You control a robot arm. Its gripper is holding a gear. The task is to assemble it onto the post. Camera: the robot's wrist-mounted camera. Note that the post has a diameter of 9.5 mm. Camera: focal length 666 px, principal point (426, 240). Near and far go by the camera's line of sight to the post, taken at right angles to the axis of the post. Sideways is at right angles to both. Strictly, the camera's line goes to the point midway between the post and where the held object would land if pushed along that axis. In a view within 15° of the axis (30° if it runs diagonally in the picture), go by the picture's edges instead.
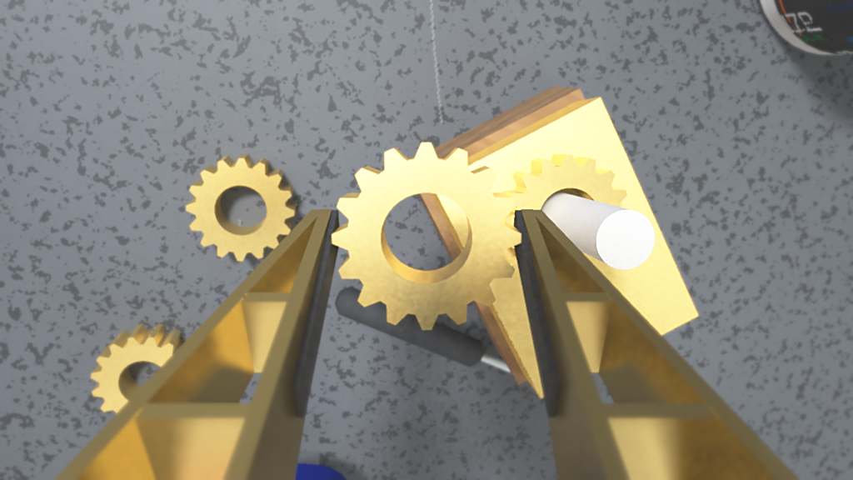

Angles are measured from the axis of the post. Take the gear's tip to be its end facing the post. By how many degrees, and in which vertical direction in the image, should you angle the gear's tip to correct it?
2.7° down
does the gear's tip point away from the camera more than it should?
yes
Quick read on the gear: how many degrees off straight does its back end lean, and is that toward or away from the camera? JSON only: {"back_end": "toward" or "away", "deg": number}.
{"back_end": "toward", "deg": 4.3}
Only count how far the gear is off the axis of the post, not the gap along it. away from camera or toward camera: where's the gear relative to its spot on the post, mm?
toward camera, 28.8 mm
